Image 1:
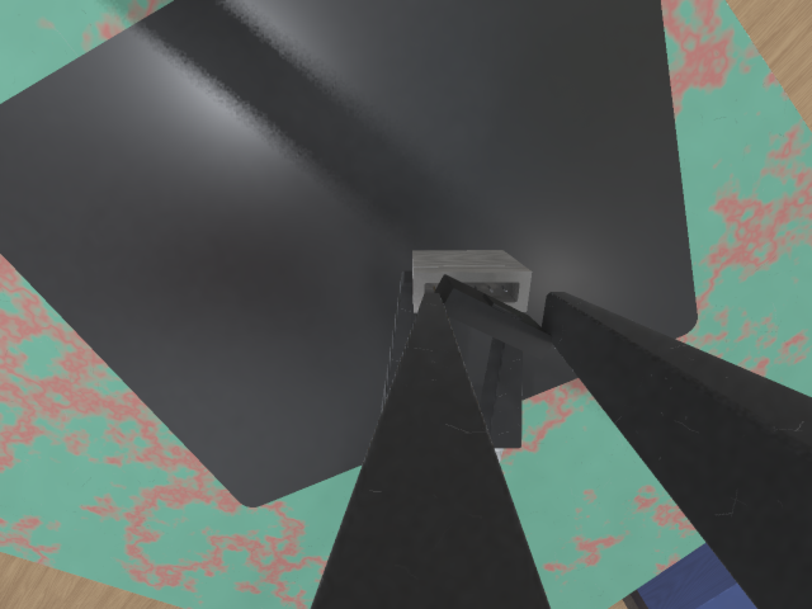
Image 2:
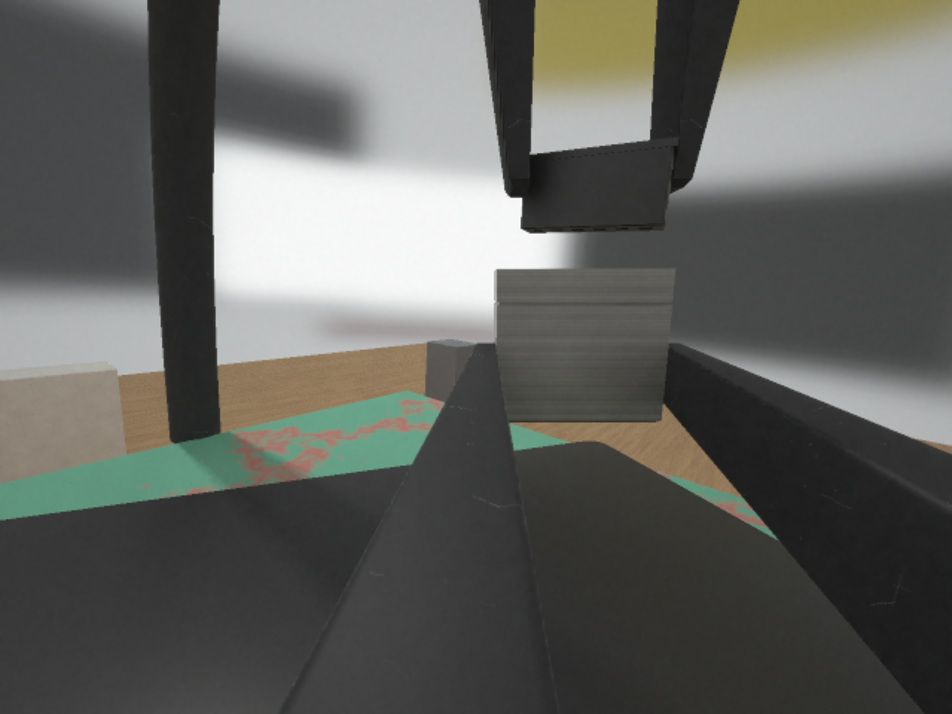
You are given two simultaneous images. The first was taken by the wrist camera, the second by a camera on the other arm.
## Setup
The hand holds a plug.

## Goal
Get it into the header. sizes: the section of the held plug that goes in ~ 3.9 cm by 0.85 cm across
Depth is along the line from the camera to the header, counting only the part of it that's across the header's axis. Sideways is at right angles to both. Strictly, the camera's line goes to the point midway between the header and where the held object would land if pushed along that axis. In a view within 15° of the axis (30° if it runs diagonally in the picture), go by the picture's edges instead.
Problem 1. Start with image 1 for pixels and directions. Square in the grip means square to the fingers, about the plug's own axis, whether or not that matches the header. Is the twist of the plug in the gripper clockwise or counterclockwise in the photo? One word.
clockwise

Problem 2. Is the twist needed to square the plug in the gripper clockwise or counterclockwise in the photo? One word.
counterclockwise

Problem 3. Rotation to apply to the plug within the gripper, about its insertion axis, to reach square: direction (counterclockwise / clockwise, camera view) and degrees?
counterclockwise, 28°

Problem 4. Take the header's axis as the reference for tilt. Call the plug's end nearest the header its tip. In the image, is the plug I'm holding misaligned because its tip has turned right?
No

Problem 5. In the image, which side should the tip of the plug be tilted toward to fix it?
Right

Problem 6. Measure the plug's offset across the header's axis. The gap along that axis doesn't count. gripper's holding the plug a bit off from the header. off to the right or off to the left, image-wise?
to the right

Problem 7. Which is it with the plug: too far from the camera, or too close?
Too far from the camera, 2 mm.

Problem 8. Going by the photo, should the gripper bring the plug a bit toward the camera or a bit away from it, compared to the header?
A bit toward the camera, 2 mm.

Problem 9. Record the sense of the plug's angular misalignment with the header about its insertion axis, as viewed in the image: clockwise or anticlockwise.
clockwise

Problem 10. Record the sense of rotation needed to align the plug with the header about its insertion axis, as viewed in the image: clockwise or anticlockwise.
anticlockwise
